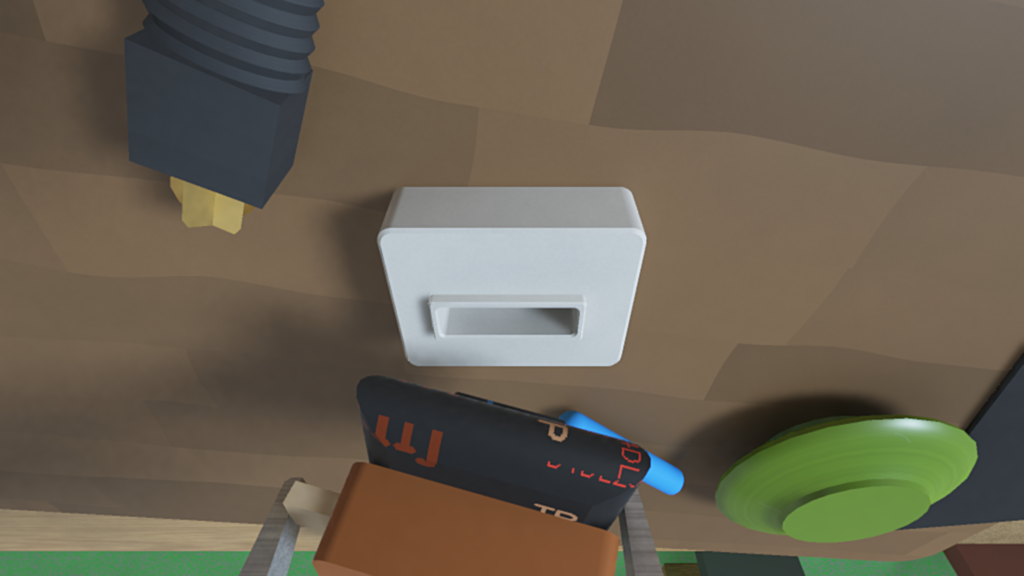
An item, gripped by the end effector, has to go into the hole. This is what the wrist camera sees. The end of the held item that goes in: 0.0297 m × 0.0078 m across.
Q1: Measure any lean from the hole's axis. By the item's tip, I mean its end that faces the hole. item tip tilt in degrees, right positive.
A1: 13

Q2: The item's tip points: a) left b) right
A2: b

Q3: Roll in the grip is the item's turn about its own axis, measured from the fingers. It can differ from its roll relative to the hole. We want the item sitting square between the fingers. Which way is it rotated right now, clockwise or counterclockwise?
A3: Right now it's rotated clockwise, by 7°.

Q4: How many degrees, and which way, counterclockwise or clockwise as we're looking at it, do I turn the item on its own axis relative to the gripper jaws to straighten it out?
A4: 7 degrees counterclockwise

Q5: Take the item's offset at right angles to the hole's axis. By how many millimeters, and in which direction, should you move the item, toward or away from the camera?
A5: 27.9 mm toward the camera

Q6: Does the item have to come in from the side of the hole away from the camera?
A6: Yes

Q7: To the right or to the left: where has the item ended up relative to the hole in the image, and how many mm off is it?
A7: To the right, 0.7 mm

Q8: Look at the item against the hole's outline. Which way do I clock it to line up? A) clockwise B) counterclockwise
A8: B

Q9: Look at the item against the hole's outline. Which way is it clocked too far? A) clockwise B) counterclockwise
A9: A

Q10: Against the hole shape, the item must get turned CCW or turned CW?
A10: CCW
